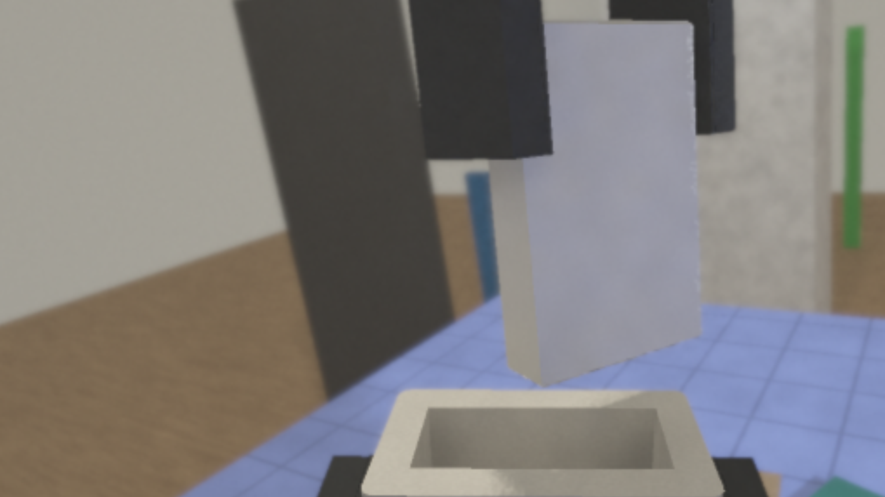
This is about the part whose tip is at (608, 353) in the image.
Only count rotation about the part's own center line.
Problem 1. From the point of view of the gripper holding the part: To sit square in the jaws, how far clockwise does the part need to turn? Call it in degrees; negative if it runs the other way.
-8

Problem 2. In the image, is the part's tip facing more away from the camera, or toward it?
Away

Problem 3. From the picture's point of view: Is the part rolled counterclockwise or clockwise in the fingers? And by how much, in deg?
Clockwise, 8 degrees

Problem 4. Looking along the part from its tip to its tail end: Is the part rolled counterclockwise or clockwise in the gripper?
Counterclockwise
